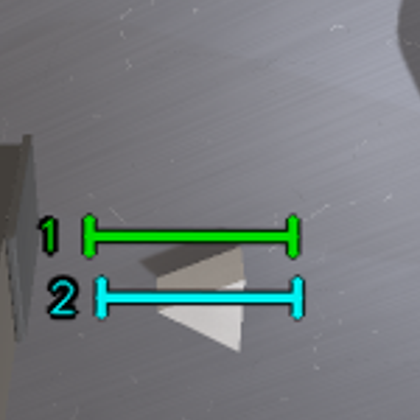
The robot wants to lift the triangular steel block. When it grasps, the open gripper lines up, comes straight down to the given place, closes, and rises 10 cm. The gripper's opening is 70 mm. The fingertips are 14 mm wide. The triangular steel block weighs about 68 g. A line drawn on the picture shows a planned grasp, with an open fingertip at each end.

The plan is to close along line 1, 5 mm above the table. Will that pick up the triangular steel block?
No
